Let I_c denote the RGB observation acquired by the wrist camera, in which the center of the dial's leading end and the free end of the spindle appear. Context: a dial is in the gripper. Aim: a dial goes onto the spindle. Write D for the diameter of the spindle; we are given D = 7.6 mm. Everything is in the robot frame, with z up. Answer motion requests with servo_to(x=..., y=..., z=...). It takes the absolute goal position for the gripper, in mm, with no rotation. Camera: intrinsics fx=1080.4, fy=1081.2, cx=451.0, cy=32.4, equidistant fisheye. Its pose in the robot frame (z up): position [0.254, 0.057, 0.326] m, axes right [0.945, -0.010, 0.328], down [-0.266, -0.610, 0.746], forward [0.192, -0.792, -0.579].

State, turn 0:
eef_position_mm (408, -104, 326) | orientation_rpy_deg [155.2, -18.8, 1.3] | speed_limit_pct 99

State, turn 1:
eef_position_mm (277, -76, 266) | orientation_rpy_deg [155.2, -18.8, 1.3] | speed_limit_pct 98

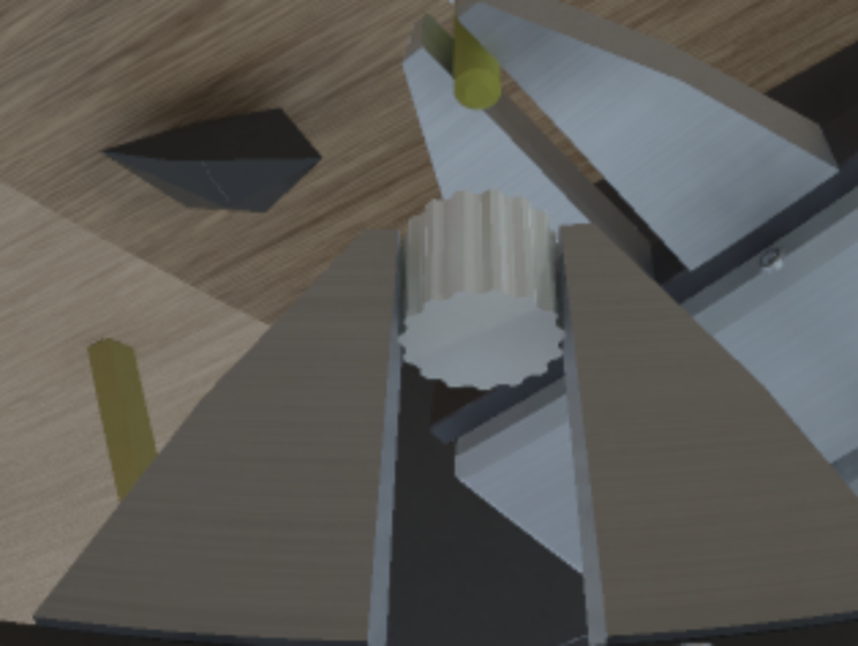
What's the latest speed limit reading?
98%
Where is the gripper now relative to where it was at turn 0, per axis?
(-131, 28, -60)
